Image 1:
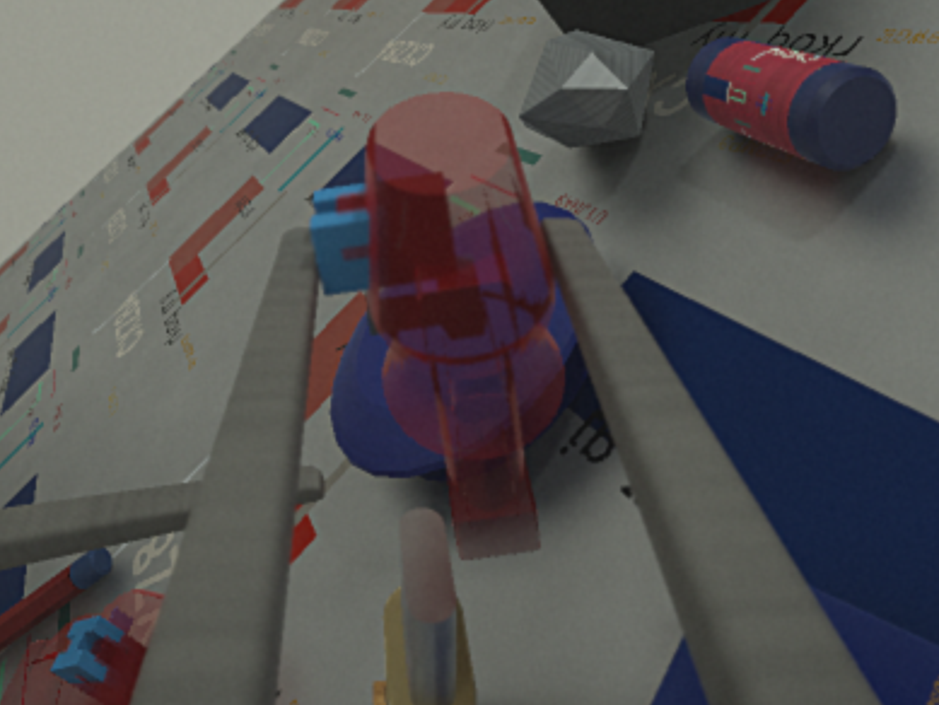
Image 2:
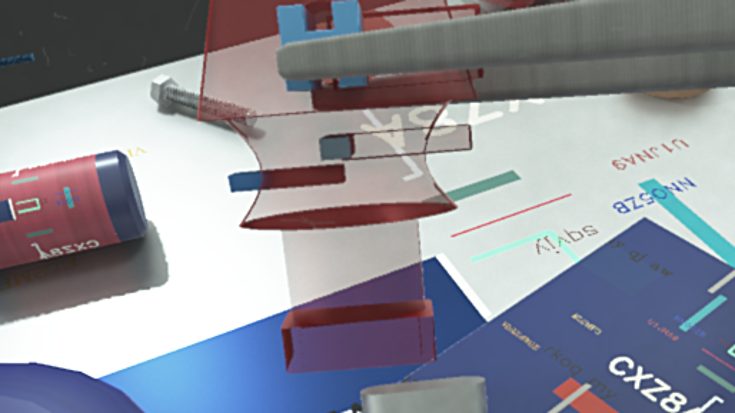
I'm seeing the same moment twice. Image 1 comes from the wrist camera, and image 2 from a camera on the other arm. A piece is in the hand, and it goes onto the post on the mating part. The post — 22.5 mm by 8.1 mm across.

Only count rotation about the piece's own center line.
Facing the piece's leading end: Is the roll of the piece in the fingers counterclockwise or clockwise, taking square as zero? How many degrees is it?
0 degrees
